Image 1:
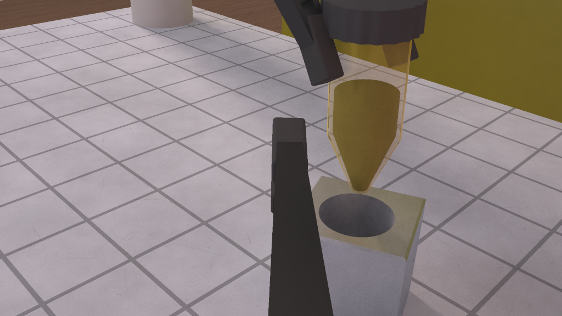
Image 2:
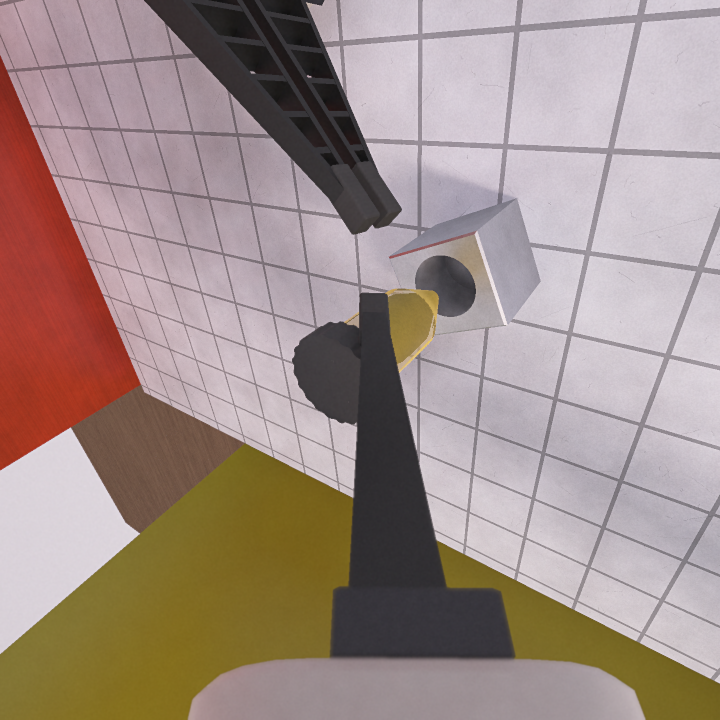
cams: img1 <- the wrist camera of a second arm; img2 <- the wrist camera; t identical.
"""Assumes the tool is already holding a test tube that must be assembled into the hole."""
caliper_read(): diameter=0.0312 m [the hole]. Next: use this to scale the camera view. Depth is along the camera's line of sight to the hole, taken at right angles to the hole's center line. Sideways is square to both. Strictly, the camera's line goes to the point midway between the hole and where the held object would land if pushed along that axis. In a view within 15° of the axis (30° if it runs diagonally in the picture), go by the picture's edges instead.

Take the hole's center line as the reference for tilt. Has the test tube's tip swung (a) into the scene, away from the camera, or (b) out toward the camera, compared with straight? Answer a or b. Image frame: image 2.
a

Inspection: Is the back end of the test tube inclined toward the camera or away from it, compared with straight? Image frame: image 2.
The back end is inclined 2° toward the camera.
